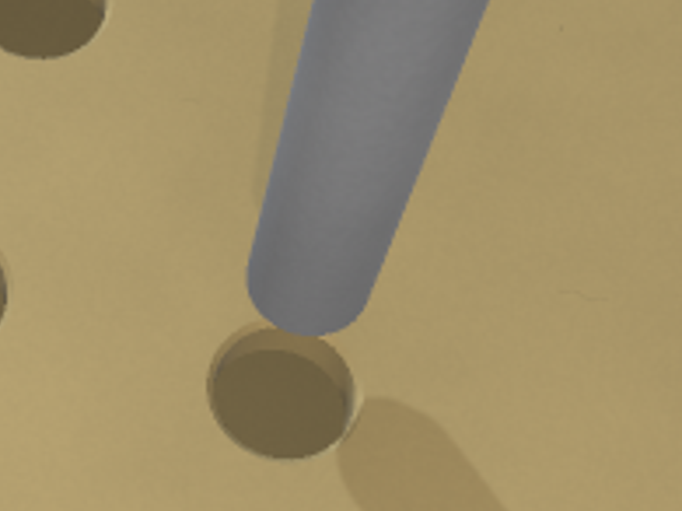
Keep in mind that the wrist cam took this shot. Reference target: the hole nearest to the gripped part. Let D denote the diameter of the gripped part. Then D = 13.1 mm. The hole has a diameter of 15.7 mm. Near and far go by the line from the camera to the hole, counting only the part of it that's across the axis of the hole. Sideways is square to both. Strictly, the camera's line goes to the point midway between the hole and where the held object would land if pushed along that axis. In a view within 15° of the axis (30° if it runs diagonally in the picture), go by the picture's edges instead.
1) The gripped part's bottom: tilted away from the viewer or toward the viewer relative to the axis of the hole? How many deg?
Toward, 2 degrees
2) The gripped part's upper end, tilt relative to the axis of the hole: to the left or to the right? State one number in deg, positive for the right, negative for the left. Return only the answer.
-2
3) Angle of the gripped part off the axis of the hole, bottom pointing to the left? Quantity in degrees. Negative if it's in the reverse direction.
-2
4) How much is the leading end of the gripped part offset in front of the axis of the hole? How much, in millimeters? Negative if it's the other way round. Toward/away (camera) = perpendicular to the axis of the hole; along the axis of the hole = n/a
-8.0
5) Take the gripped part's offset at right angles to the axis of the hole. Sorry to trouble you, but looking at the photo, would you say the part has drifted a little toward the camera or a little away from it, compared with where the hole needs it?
away
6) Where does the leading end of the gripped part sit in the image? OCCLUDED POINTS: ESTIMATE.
[306, 286]
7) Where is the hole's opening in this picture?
[285, 389]
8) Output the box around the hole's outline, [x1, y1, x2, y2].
[214, 324, 356, 456]
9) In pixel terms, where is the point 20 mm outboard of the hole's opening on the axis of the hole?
[320, 306]
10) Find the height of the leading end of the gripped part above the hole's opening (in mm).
8.3 mm
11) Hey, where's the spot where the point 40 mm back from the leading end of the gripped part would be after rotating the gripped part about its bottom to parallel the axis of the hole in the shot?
[395, 58]
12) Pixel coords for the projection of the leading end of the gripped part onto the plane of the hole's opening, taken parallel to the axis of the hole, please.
[292, 321]
